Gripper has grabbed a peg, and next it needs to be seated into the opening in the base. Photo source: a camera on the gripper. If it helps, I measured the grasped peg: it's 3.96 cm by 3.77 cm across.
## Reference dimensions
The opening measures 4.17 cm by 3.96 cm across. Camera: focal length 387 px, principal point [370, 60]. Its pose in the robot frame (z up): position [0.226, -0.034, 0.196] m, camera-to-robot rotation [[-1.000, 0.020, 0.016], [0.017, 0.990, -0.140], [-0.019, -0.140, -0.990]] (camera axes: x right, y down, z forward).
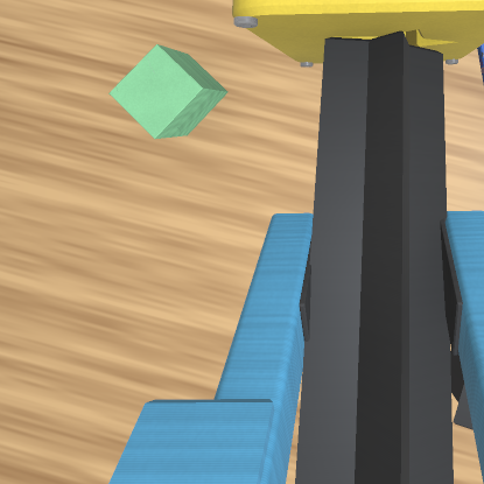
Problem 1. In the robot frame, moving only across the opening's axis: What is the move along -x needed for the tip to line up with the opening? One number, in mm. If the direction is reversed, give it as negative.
4.3

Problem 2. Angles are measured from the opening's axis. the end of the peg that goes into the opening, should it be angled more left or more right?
left

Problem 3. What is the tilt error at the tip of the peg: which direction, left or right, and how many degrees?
Right, 2°

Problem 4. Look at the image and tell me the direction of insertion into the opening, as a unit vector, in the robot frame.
[0.00, -1.00, 0.00]

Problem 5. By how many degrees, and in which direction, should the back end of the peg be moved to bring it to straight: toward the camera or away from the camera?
9°, away from the camera

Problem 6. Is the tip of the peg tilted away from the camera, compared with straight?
Yes

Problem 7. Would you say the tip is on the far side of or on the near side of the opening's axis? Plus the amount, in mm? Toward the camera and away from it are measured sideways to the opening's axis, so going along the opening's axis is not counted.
Can't tell exactly from this view: somewhere between 12.0 mm to the near side and 2.0 mm to the near side. I'd look again from closer, or from another side.

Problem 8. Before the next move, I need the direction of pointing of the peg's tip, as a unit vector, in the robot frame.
[-0.04, -0.99, -0.15]

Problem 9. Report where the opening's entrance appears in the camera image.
[391, 43]

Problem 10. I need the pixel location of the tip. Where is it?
[380, 49]

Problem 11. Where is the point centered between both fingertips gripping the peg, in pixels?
[379, 232]

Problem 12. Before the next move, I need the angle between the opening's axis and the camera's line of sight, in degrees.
80 degrees

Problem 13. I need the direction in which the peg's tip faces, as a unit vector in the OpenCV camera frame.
[0.03, -0.96, 0.28]

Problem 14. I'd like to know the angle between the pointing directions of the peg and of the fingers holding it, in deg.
51 degrees

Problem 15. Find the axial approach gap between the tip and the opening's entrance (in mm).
3.6 mm

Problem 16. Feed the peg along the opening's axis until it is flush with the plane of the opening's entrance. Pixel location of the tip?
[380, 38]
